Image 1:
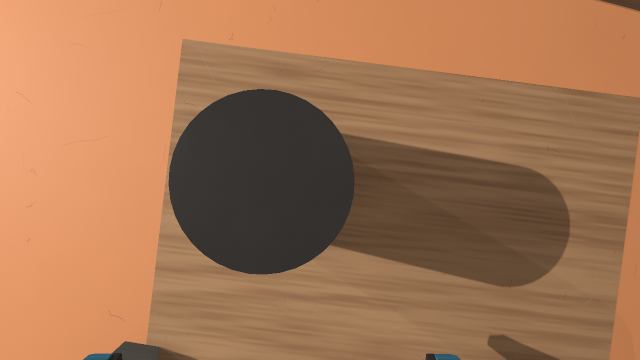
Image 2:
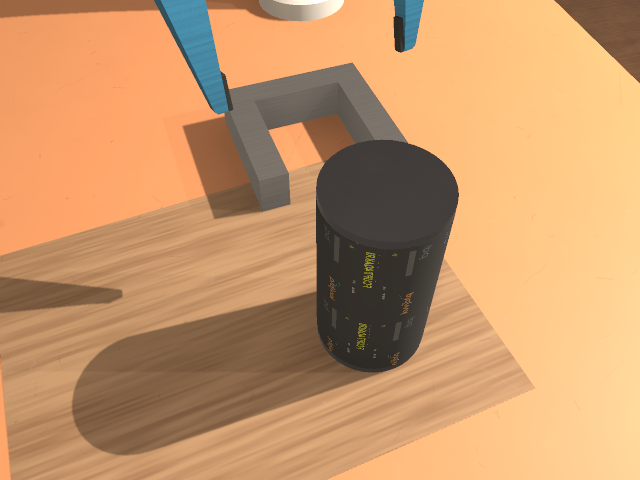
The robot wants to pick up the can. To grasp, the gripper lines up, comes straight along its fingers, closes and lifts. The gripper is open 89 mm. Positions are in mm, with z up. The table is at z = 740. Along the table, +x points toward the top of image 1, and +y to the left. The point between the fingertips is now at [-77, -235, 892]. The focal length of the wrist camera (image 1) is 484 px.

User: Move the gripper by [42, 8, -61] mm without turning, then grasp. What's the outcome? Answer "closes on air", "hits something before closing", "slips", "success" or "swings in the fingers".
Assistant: success

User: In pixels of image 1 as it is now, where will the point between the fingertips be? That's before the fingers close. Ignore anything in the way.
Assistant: [267, 203]
